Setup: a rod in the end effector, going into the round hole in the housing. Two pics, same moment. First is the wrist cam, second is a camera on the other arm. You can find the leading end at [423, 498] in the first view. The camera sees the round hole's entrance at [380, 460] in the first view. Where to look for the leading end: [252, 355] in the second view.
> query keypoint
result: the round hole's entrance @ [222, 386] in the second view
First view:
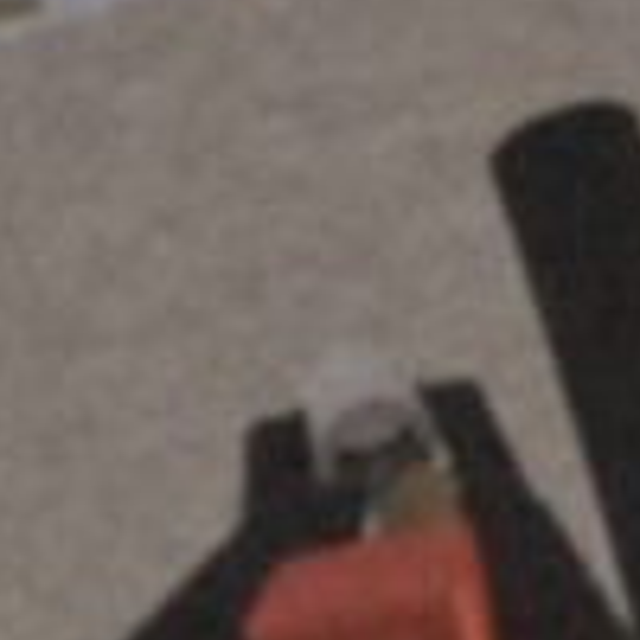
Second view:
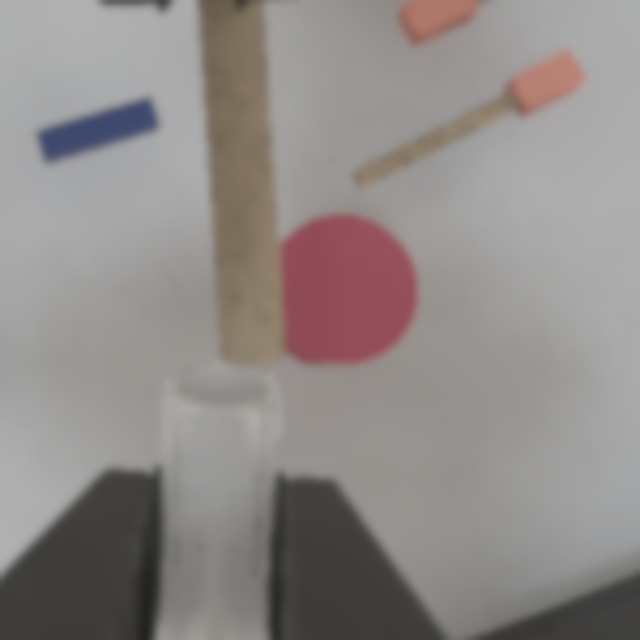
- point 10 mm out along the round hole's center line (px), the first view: [389, 487]
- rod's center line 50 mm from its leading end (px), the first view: [396, 630]
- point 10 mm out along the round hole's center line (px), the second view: [225, 277]
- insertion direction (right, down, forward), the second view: [-0.03, 0.97, 0.23]
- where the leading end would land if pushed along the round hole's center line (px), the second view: [250, 400]
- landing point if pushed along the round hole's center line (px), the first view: [418, 487]
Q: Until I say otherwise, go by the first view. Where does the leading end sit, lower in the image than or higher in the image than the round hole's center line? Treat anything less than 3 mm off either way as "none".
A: none
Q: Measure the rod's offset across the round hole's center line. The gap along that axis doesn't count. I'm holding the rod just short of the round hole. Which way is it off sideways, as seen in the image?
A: Right.
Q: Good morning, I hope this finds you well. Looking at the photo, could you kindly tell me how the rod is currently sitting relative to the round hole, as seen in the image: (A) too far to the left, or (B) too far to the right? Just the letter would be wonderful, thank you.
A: B
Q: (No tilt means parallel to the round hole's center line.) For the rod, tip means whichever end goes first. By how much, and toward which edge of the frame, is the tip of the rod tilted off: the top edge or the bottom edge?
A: 4° toward the bottom edge
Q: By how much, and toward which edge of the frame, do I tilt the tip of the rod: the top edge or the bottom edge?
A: 4° toward the top edge
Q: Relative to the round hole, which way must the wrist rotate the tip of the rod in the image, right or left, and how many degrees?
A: Left, 6 degrees
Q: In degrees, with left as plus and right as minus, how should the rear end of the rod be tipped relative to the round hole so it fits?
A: -6°
